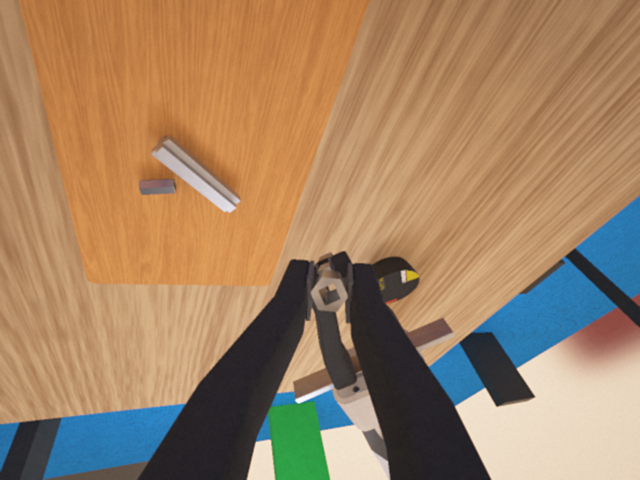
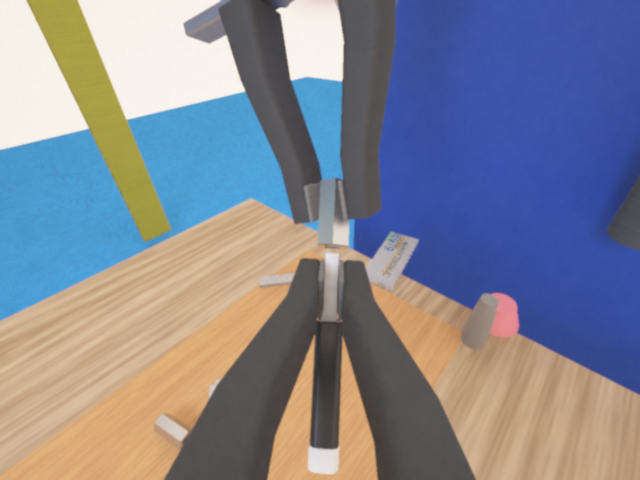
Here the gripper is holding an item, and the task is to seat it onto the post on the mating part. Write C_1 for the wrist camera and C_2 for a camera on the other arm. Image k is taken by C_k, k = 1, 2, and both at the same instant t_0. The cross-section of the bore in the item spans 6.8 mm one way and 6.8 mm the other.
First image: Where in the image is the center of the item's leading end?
[329, 283]
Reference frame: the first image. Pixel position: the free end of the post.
[326, 274]
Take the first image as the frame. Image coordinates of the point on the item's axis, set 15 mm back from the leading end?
[329, 288]
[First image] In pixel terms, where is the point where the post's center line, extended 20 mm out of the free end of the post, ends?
[325, 281]
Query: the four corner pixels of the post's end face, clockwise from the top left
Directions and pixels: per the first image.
[317, 271], [329, 266], [334, 278], [322, 283]
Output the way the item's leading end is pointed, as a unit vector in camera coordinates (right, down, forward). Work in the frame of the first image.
[0.04, -0.01, 1.00]
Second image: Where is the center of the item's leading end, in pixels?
[332, 247]
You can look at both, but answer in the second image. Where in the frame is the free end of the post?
[332, 254]
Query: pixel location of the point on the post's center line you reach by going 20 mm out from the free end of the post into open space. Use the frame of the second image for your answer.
[334, 210]
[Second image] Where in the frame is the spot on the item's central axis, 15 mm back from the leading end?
[334, 213]
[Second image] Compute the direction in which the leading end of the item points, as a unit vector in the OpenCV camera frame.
[-0.05, 0.98, -0.17]
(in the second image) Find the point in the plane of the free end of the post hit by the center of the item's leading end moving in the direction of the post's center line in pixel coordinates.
[332, 252]
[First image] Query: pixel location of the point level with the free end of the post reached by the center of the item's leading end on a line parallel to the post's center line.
[329, 282]
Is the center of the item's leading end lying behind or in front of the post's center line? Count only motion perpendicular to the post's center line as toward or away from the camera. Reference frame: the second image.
In front
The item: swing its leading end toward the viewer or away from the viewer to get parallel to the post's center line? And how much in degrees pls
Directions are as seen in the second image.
0°
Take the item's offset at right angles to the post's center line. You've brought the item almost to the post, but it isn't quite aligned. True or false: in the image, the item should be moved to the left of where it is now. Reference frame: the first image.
True
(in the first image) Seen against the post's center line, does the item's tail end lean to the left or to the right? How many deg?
0°
